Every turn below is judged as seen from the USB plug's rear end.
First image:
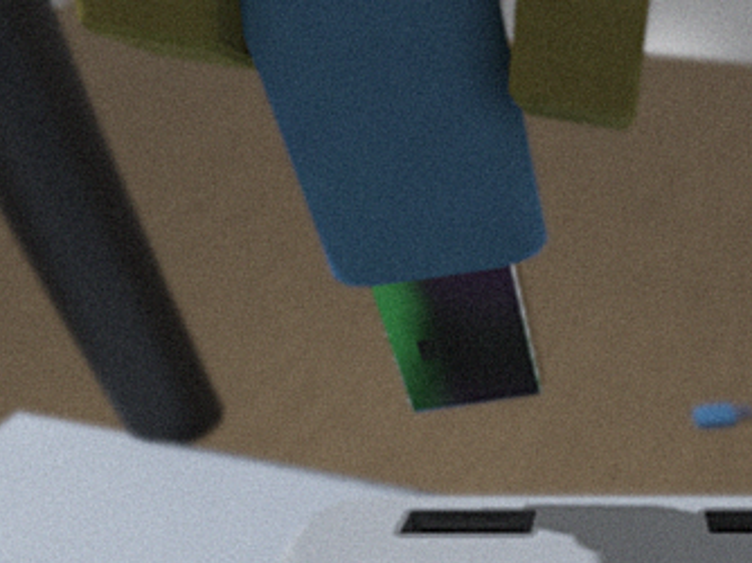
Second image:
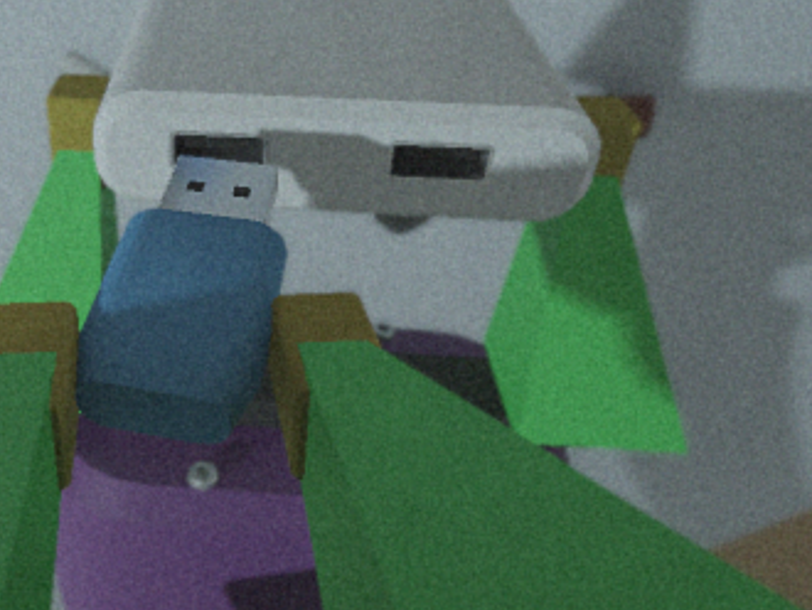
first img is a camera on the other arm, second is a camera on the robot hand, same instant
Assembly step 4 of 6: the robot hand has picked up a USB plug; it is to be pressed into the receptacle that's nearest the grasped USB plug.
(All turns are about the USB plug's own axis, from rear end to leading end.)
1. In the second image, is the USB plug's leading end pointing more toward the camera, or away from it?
Away
